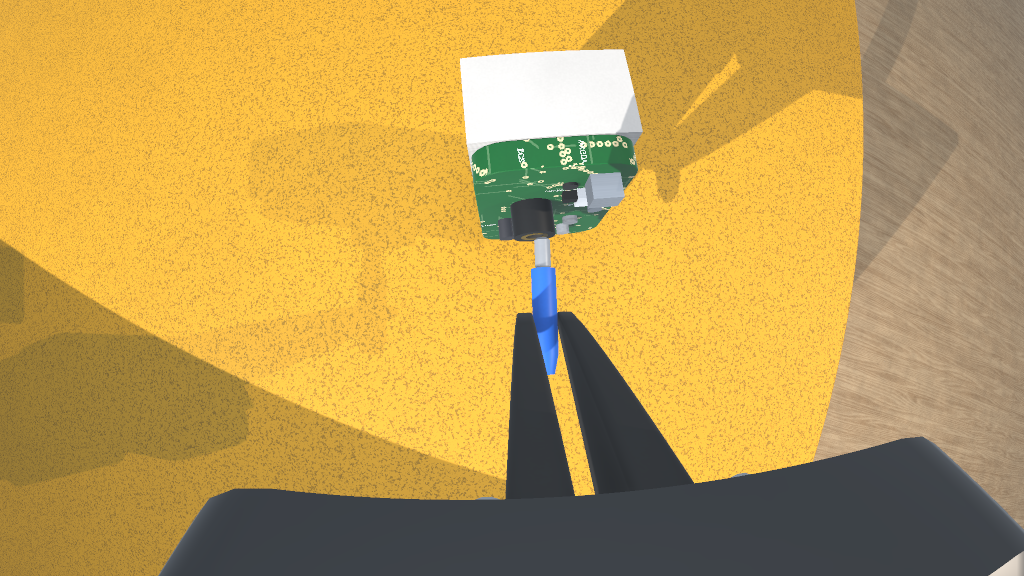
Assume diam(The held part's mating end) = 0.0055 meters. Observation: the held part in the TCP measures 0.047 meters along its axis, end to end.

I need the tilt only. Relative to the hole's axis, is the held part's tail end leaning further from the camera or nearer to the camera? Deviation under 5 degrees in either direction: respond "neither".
neither

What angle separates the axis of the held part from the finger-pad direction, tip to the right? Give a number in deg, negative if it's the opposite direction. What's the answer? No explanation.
0

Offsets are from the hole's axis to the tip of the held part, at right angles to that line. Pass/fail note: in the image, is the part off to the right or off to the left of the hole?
Off to the right

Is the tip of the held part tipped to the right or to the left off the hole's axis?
right

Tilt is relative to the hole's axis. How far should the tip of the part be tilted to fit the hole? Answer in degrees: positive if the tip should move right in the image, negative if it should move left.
-4°

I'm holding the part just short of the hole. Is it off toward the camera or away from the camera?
It's off toward the camera.

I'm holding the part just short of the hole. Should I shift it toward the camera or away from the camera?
I should shift it away from the camera.
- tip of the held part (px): (541, 238)
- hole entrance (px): (534, 236)
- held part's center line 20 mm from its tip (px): (544, 295)
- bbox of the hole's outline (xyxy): [526, 234, 543, 238]
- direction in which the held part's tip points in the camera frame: [-0.03, -0.99, 0.13]
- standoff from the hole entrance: 1.6 mm
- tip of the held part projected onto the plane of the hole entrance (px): (541, 233)
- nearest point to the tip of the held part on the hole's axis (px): (535, 240)
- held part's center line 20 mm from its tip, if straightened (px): (548, 294)
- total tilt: 4 degrees
